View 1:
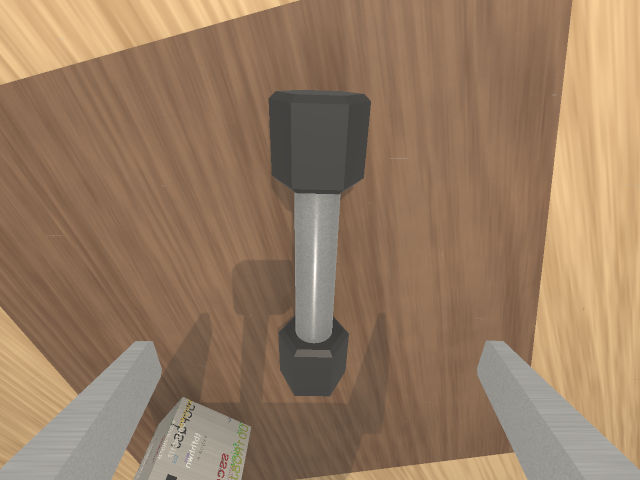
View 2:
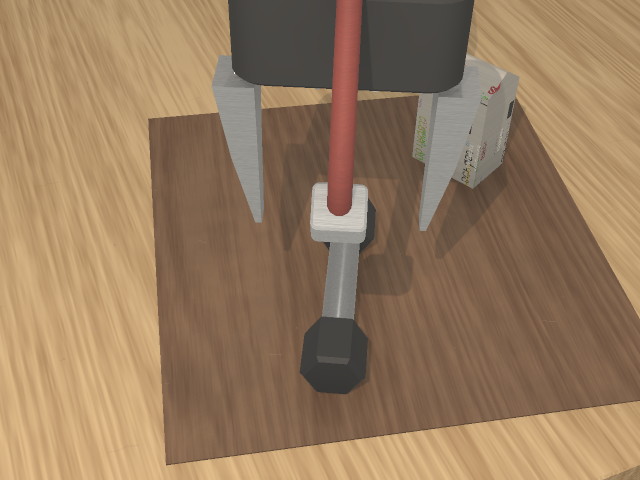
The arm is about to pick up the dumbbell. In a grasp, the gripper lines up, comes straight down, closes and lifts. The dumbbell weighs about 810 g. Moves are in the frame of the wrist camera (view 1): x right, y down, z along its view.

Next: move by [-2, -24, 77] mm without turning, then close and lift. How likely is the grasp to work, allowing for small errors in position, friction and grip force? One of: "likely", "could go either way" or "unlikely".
could go either way

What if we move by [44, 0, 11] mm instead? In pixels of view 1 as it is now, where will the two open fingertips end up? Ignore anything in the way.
[289, 344] and [582, 344]

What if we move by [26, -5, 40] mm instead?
[256, 313] and [493, 313]

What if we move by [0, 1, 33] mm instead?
[195, 329] and [443, 329]
